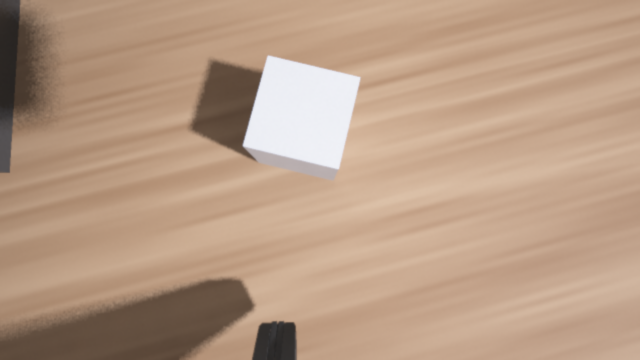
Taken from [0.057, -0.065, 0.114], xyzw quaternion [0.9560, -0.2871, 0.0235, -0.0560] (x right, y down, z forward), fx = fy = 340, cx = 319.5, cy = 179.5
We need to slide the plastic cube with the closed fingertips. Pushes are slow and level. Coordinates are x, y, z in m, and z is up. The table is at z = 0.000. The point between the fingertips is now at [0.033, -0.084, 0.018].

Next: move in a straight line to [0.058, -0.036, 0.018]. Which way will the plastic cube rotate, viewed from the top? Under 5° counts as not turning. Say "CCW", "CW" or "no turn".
CW

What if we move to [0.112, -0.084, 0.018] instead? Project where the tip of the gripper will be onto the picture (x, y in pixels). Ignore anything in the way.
[511, 171]
